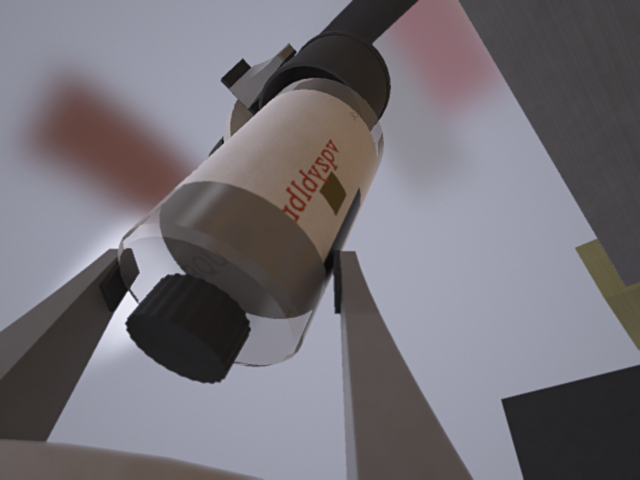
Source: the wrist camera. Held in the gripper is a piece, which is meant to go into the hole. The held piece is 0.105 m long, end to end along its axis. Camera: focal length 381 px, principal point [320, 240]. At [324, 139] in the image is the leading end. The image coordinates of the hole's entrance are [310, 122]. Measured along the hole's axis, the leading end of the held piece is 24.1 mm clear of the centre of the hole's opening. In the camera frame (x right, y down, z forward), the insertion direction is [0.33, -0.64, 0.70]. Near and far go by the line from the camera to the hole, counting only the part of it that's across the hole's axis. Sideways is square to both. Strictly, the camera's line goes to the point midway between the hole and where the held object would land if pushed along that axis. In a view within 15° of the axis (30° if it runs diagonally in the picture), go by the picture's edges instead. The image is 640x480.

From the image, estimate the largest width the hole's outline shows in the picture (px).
111 px
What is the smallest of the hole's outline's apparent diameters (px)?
93 px
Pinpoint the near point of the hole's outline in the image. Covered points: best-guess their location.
[341, 80]
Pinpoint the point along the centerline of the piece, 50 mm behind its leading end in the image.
[275, 208]
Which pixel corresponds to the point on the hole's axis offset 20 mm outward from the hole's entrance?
[295, 141]
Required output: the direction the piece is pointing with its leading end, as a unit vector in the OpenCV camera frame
[0.33, -0.64, 0.70]
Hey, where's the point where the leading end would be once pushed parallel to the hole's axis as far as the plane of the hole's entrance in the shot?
[341, 115]
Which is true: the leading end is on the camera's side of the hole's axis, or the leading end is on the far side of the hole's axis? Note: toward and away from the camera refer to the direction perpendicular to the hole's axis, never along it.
Camera's side
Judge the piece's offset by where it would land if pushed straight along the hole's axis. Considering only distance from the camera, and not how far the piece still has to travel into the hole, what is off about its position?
It is too close to the camera
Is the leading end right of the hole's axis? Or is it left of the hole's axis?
Right
